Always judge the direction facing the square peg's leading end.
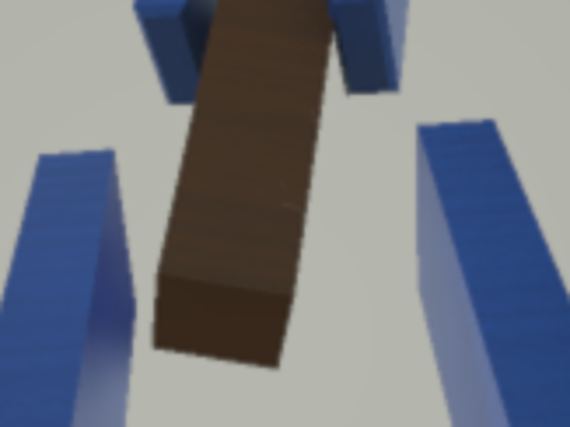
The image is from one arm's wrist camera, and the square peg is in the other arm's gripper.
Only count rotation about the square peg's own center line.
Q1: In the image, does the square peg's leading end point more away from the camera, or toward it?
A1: Toward
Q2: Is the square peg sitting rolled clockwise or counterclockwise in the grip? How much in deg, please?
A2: Clockwise, 18°
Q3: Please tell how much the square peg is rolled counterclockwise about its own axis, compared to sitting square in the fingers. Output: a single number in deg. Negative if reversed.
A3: -18
